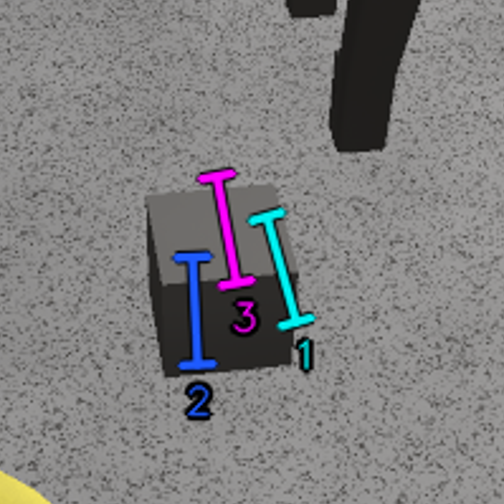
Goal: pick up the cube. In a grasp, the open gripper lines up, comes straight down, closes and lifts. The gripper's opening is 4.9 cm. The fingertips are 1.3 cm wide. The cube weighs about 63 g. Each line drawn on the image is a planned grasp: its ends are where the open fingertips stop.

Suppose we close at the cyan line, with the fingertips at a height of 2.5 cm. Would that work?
Yes.
